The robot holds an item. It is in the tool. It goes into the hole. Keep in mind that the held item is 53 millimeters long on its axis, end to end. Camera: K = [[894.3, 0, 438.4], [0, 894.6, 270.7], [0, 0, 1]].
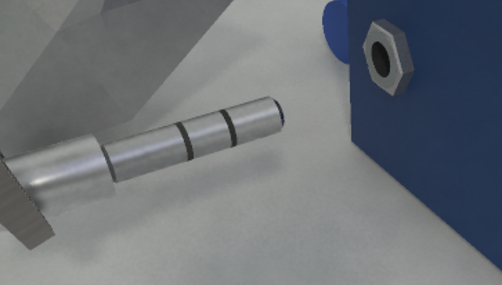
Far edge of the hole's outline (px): [372, 62]
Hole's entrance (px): [380, 59]
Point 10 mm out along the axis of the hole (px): [335, 71]
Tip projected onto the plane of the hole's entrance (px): [413, 75]
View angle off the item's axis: 71 deg

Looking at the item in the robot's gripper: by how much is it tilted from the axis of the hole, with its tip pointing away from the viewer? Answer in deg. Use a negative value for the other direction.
-2

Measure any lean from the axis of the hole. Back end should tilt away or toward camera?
toward

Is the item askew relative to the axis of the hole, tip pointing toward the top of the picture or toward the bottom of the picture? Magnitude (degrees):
Up, 1 deg

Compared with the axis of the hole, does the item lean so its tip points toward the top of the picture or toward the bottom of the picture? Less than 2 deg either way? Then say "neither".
neither
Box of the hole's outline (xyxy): [371, 41, 390, 77]
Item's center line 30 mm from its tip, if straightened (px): [102, 161]
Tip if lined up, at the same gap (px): [250, 94]
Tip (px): [278, 112]

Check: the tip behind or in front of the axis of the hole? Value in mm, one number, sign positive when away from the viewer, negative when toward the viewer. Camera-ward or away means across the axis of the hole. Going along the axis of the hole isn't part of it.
-11
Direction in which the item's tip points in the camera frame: [0.84, -0.35, 0.42]
